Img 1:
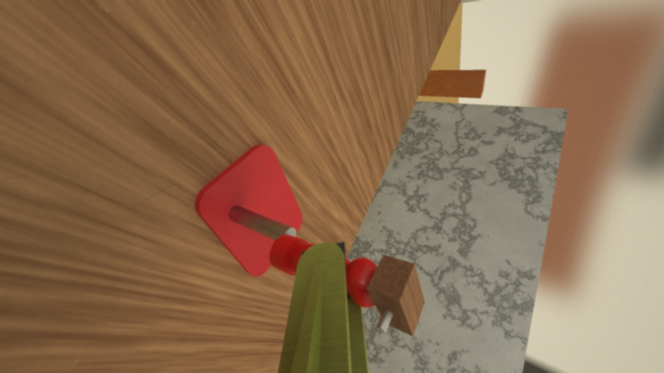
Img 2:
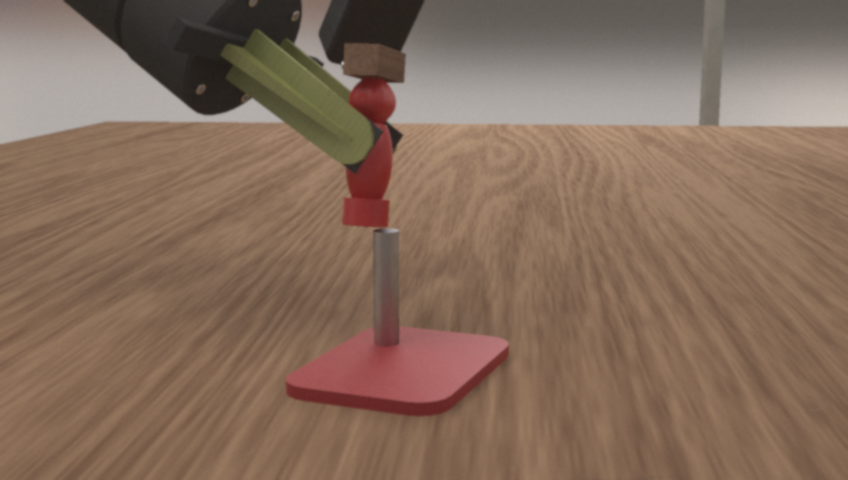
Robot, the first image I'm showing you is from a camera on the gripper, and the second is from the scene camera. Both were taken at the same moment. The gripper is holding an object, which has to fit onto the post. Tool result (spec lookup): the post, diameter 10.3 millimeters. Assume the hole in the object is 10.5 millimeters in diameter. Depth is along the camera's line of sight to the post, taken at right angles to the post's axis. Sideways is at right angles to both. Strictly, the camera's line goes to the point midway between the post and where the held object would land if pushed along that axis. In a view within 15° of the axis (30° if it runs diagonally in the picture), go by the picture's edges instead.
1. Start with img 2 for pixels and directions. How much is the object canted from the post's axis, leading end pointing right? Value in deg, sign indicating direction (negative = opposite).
-4
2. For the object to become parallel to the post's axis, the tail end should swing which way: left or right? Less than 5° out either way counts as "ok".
ok
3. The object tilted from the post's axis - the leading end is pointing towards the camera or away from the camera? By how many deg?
8° towards
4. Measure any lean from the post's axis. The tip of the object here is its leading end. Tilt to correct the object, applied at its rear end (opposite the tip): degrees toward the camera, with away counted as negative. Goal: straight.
8°
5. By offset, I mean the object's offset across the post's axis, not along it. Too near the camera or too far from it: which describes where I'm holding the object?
Too far from it.
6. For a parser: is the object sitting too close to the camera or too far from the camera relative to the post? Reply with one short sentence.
It is too far from the camera.
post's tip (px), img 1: (289,236)
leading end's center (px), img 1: (283,251)
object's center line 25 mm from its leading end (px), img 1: (319,265)
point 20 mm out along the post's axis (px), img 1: (319,249)
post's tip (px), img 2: (385,230)
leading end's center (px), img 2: (365,225)
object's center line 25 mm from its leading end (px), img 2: (368,163)
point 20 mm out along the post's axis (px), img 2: (385,180)
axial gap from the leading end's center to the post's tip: 1.5 mm
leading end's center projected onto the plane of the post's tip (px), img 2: (365,229)
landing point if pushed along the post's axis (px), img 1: (281,250)
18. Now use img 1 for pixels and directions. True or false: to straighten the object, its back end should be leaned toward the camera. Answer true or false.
false
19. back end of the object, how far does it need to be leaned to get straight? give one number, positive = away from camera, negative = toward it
+8°
